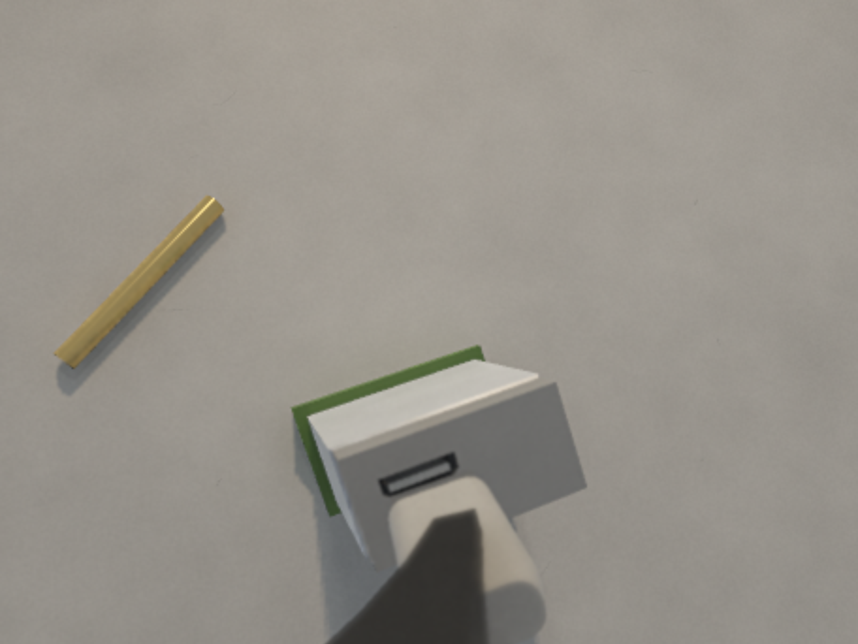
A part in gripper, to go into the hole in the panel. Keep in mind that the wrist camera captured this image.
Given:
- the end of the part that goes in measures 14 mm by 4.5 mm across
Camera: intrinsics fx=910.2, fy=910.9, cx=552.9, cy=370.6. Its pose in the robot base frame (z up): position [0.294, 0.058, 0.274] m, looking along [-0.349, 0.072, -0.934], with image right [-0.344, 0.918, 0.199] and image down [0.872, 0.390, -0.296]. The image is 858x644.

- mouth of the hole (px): (420, 478)
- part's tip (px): (434, 495)
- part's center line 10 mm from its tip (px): (441, 513)
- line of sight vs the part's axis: 18 degrees
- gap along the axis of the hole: 10 mm
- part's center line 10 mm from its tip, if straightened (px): (447, 507)
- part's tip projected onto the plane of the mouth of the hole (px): (422, 483)

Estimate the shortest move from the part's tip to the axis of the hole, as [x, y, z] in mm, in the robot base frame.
[-0.7, -0.8, 0.4]

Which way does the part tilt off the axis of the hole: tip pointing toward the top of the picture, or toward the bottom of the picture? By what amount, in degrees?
5 degrees up

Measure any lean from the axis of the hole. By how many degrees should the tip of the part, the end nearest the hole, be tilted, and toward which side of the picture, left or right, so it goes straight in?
5° to the left
